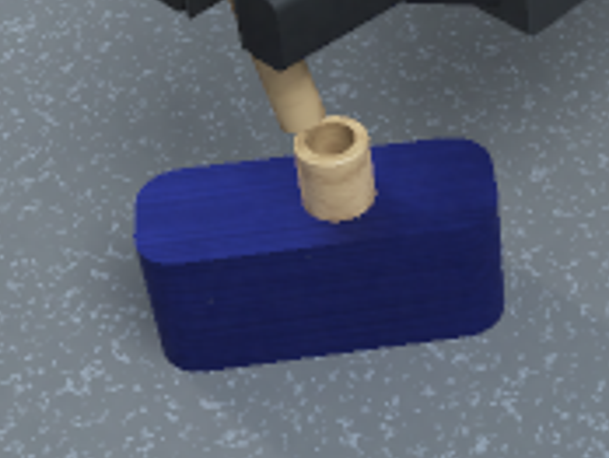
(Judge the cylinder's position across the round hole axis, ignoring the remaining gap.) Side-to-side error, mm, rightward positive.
-4 mm
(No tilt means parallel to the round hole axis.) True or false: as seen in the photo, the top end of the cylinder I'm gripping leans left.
True
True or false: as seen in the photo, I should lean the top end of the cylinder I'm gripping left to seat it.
False
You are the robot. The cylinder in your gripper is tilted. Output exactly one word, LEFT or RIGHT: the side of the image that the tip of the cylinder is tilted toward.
RIGHT
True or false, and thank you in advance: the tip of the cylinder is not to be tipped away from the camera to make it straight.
False
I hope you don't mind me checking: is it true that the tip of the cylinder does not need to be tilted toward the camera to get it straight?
Yes
